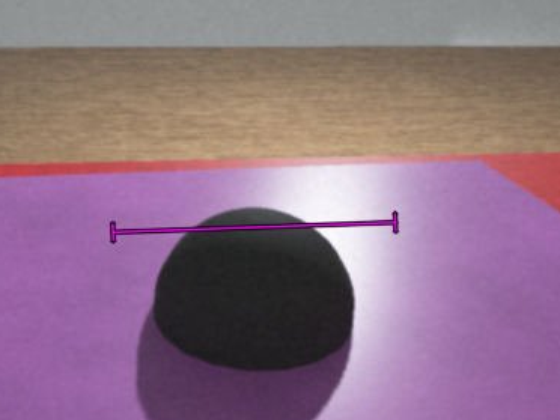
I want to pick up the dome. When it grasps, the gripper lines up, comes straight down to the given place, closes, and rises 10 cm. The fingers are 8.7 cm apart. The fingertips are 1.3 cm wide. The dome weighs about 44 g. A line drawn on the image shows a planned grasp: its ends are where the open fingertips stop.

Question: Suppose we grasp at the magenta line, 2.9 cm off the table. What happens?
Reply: It slips out as the fingers close.
